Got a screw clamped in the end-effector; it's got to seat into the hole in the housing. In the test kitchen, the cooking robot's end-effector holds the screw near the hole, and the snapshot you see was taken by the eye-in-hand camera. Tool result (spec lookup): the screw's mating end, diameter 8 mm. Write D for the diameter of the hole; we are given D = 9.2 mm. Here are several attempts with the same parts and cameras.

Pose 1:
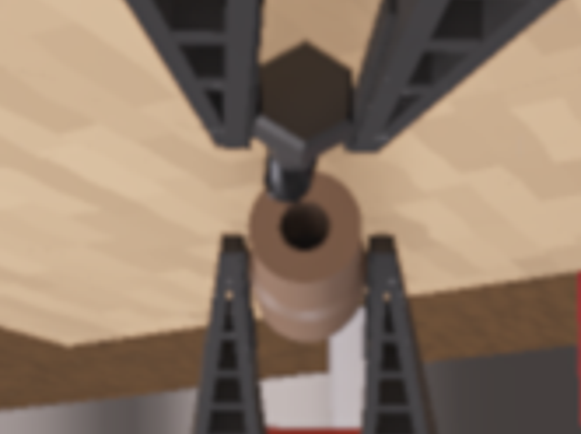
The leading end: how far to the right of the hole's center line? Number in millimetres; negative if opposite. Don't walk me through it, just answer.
-2.1

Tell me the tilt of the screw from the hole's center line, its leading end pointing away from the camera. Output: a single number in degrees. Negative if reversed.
3
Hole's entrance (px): (304, 226)
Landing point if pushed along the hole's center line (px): (292, 225)

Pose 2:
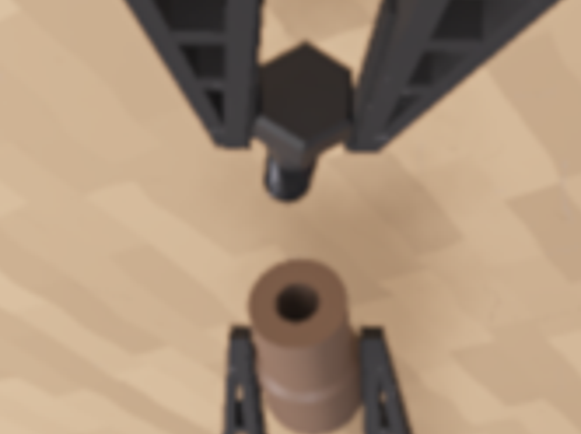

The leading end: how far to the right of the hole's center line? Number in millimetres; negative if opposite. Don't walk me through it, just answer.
2.5

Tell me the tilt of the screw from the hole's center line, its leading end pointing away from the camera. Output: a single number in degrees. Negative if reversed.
18
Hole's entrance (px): (297, 302)
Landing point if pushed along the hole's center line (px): (315, 333)

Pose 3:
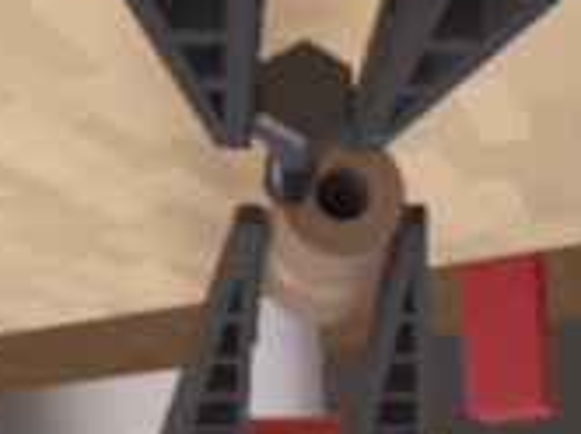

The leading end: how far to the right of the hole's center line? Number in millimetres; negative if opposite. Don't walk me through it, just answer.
-8.8

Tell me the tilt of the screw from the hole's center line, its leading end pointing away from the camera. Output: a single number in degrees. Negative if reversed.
0
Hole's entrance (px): (342, 193)
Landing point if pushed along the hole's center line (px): (286, 190)

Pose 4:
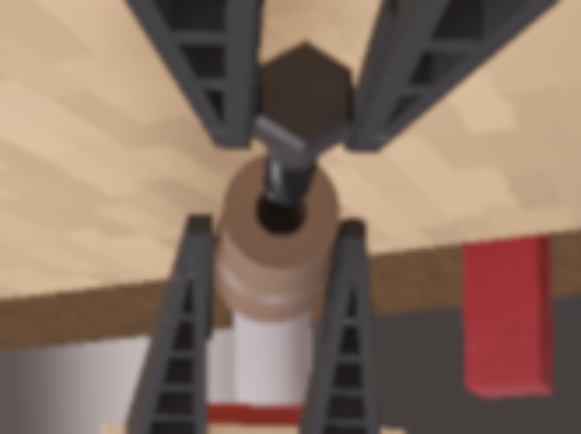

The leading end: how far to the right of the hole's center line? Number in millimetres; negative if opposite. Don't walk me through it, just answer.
0.0

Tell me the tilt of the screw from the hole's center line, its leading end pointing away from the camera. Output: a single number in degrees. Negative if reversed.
0
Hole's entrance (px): (281, 210)
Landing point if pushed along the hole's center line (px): (281, 210)

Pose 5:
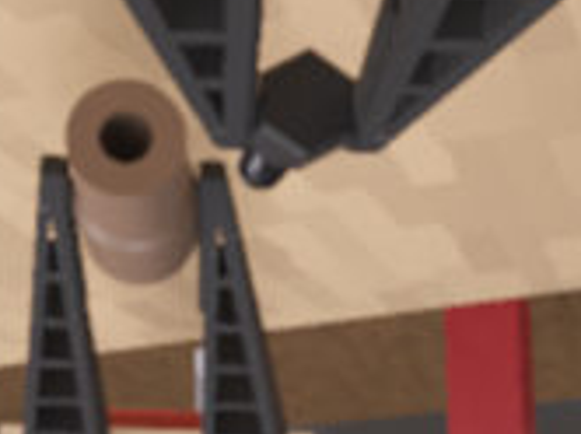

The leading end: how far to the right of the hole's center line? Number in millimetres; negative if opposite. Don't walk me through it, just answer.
21.5

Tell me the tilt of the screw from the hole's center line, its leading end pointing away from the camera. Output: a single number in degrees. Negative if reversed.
10
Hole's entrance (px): (125, 137)
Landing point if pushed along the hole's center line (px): (258, 191)
